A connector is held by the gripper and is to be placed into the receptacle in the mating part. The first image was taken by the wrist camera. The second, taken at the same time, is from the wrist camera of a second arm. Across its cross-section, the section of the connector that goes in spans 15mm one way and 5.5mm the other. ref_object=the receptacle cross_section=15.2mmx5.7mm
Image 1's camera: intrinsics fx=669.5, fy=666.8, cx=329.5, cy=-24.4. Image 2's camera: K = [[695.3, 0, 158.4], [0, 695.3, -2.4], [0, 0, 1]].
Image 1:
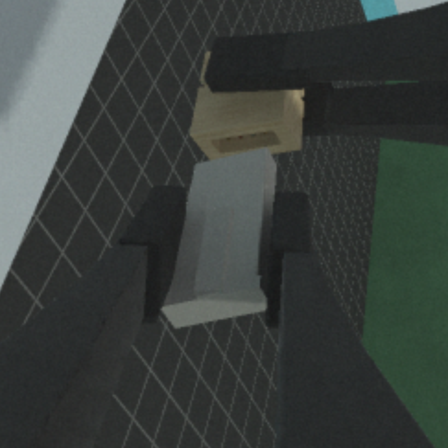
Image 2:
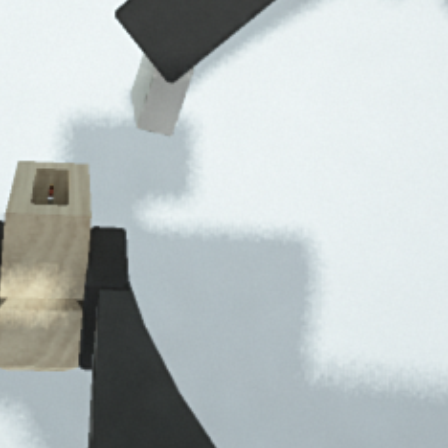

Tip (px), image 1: x=236, y=164
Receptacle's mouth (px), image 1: x=246, y=142
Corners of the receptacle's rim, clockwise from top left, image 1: x=209, y=140, x=273, y=130, x=282, y=144, x=219, y=153
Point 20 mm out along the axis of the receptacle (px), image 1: x=235, y=228
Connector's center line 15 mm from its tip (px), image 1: x=227, y=229
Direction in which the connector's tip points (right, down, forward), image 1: [-0.02, -0.52, 0.85]
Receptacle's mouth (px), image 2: x=51, y=185
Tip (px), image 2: x=149, y=114
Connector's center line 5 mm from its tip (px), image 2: x=159, y=84
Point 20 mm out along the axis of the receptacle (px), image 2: x=61, y=63
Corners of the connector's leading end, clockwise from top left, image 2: x=129, y=93, x=161, y=101, x=172, y=138, x=135, y=128
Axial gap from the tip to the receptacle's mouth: 14 mm
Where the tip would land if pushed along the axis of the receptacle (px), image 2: x=141, y=202
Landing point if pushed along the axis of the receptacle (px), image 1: x=243, y=103
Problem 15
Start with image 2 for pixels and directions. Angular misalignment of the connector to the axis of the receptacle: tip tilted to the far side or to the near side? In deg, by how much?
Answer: 5° to the far side
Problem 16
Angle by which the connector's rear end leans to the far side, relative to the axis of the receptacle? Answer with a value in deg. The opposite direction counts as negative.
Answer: -5
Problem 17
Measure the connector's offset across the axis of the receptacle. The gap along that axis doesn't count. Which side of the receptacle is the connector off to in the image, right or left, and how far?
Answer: Right, 14 mm
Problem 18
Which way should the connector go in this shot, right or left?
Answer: It should go left.
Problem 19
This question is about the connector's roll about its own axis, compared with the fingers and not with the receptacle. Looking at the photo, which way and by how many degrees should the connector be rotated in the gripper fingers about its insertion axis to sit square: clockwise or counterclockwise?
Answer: clockwise, 22°
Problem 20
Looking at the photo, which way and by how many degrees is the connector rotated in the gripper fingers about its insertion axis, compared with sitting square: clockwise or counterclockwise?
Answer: counterclockwise, 22°
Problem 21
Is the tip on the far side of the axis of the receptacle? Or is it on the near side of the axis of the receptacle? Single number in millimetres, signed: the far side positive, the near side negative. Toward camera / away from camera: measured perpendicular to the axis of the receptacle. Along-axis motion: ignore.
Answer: -4
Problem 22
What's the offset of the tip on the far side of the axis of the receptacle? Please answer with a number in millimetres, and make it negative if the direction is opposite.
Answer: -4
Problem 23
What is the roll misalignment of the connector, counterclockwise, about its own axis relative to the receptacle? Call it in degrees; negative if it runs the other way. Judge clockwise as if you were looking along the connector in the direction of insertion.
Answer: 0
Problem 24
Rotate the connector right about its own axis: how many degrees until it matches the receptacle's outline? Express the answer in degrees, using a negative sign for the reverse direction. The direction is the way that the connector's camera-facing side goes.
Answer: 0
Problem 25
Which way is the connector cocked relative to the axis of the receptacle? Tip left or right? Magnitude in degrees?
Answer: 12° left
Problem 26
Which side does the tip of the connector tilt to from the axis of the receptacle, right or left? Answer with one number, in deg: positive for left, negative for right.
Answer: 12
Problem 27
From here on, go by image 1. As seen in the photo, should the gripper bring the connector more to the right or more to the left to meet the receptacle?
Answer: It should bring it more to the right.
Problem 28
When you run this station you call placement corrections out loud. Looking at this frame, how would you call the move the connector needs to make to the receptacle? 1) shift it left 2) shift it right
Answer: 2
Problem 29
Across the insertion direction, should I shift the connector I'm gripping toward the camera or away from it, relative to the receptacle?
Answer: I should shift it away from the camera.
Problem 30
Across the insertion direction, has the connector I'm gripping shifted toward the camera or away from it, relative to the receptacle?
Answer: It has shifted toward the camera.
